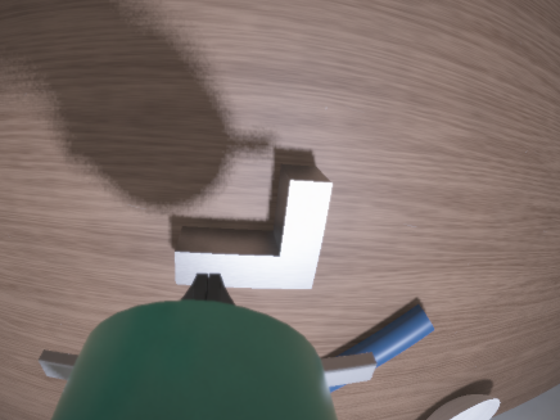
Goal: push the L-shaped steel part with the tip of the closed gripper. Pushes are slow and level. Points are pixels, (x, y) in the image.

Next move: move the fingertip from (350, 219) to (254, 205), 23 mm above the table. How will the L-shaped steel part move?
It slides, and turns counterclockwise by about 40° (seen from above).
